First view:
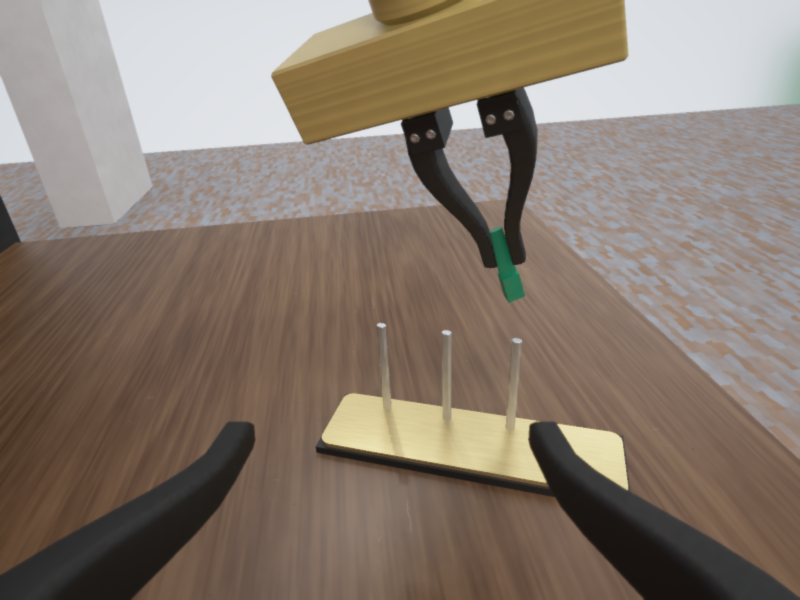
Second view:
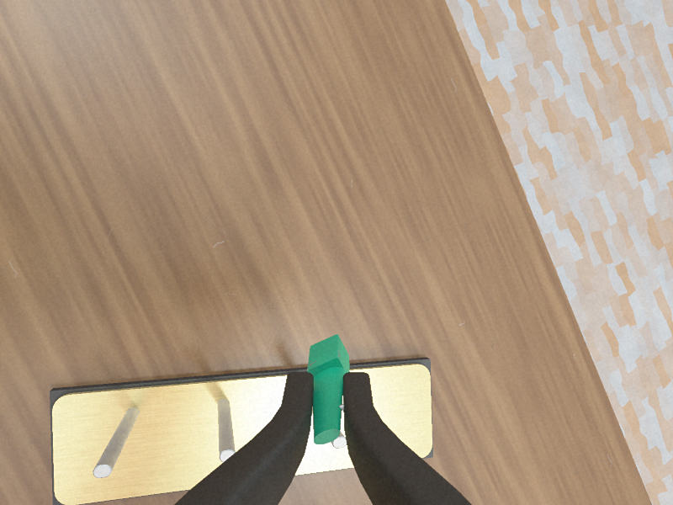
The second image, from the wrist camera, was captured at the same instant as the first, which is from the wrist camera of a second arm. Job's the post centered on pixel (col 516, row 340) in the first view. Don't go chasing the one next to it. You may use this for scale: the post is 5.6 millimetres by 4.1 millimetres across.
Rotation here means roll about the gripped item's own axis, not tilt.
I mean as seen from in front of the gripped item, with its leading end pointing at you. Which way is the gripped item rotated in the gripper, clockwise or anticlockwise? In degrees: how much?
clockwise, 25.7°
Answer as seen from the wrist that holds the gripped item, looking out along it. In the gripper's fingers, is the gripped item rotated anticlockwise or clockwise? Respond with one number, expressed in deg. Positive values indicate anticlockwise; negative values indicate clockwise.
25.7
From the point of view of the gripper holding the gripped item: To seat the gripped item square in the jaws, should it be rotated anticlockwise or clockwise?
clockwise
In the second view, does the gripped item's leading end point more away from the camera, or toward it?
away
